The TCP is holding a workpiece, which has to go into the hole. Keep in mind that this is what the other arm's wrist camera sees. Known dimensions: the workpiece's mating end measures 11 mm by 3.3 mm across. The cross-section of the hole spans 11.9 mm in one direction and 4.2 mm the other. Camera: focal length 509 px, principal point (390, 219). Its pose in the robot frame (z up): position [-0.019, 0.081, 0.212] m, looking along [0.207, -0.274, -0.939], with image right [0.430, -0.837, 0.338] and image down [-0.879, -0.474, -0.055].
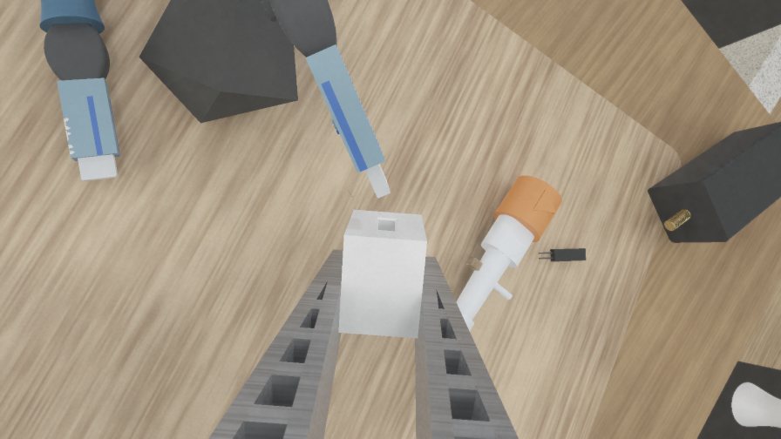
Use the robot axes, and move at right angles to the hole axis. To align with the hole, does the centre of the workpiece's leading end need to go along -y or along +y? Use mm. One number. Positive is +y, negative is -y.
-2
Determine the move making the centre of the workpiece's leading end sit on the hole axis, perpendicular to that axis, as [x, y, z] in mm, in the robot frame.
[1.7, -1.8, -1.9]
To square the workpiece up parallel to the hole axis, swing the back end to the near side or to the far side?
far side
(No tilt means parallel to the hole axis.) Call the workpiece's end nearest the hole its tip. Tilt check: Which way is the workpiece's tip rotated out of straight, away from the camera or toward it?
The tip is rotated 6° away from the camera.
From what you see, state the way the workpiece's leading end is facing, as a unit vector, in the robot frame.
[-0.54, -0.82, -0.20]
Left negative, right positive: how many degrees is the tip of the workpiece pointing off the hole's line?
27°
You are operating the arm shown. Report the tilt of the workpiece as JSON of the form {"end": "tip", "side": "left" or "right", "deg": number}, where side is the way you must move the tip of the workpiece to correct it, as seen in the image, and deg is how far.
{"end": "tip", "side": "left", "deg": 27}
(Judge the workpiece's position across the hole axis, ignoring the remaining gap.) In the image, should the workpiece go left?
No
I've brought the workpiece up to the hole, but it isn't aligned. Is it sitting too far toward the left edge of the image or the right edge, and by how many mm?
The left edge, 2 mm
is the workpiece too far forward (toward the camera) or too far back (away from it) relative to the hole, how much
too far forward, 3 mm
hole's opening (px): (386, 223)
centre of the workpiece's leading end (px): (382, 190)
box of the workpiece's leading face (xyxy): [375, 182, 390, 198]
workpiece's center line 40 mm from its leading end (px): (311, 27)
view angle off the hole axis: 76°
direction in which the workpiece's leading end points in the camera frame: [0.39, 0.87, 0.30]
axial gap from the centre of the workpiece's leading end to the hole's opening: 9 mm
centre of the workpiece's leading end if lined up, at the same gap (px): (389, 188)
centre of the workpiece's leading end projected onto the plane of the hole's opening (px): (380, 226)
